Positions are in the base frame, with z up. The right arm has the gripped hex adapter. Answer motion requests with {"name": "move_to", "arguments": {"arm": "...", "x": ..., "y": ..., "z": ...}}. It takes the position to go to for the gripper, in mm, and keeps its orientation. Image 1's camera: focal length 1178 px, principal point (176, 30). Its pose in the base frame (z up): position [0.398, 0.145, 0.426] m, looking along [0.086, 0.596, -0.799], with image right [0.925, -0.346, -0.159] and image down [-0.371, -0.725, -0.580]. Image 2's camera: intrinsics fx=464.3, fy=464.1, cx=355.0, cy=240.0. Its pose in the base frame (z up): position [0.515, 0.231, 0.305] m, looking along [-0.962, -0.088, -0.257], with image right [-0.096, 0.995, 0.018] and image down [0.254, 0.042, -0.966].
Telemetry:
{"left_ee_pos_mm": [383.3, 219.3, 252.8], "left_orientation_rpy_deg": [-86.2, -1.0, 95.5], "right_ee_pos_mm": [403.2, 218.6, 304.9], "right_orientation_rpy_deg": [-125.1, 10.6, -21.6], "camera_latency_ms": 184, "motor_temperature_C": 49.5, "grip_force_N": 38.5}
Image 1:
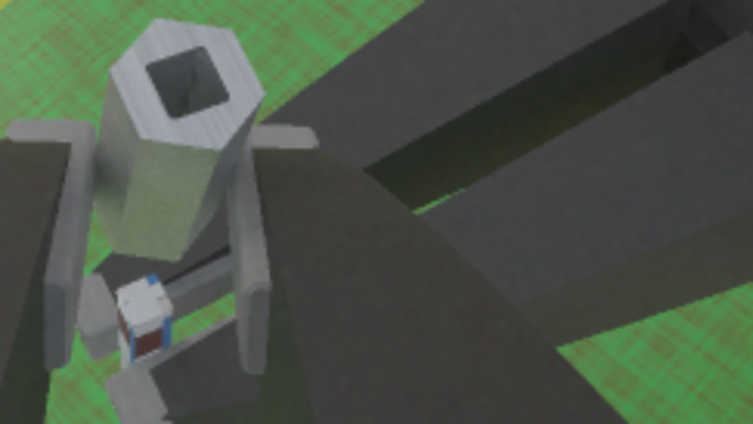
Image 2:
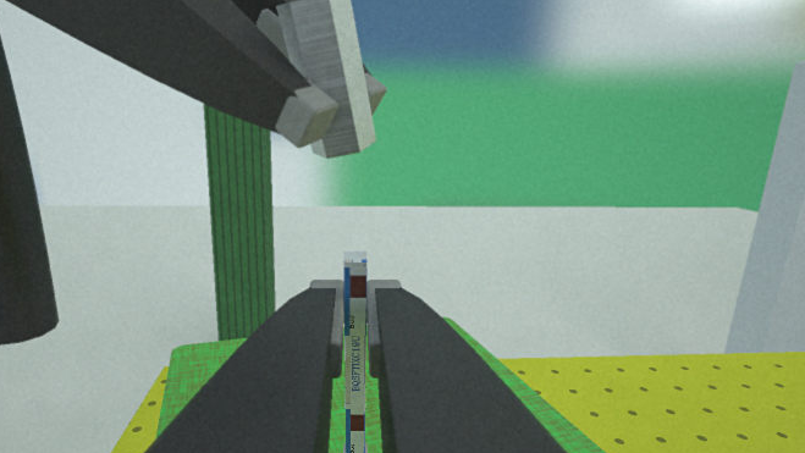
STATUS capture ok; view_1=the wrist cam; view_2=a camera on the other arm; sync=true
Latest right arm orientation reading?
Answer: [-125.1, 10.6, -21.6]
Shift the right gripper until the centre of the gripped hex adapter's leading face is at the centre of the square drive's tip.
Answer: {"name": "move_to", "arguments": {"arm": "right", "x": 397.5, "y": 221.2, "z": 275.5}}
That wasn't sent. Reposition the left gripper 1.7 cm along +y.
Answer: {"name": "move_to", "arguments": {"arm": "left", "x": 383.3, "y": 236.3, "z": 252.8}}
